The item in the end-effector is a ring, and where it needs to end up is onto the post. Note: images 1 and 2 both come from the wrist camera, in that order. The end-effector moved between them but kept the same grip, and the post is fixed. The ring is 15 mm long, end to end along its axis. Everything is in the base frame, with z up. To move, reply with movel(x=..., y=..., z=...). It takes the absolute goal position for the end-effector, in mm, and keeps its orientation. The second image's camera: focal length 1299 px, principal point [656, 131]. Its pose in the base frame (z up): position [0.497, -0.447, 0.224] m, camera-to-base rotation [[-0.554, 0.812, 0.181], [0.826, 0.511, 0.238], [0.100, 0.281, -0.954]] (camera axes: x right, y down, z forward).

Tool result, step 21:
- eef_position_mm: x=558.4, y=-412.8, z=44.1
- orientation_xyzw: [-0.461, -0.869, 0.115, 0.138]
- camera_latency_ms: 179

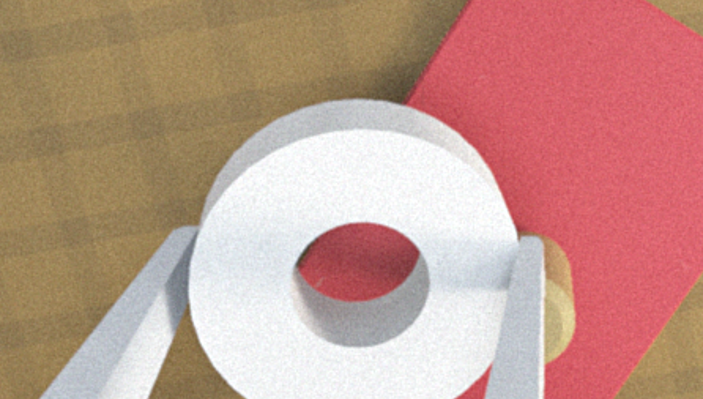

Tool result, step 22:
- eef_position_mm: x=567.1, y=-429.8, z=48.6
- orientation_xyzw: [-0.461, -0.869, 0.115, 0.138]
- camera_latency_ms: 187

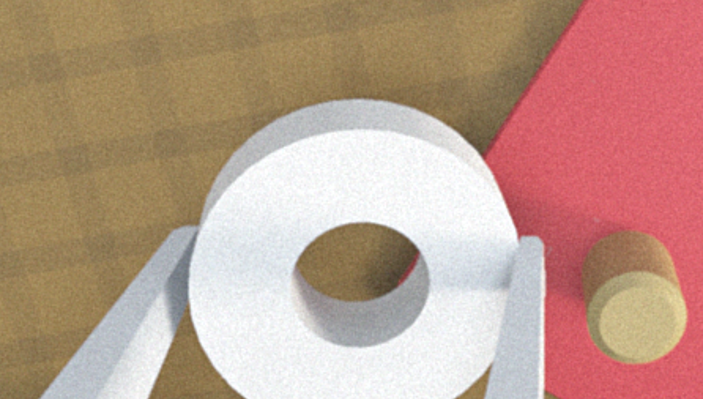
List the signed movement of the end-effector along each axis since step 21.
x=8.7, y=-17.0, z=4.5
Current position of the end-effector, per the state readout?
x=567.1, y=-429.8, z=48.6
